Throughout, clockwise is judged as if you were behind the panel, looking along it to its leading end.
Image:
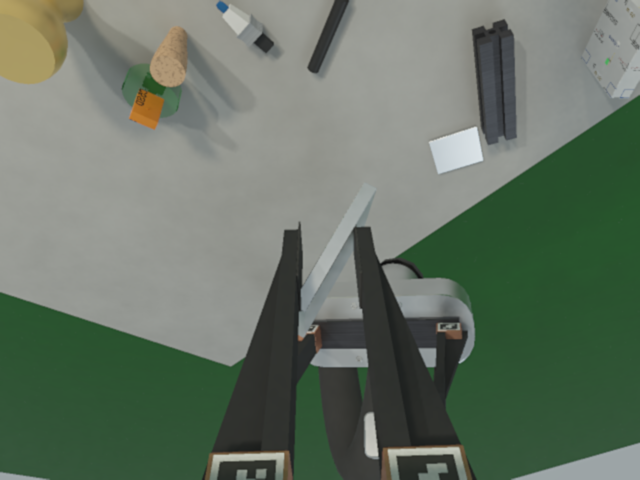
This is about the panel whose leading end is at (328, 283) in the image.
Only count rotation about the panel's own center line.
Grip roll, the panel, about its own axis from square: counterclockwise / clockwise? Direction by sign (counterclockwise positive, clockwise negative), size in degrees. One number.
-30.9
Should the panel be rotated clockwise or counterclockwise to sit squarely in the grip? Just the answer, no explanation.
counterclockwise
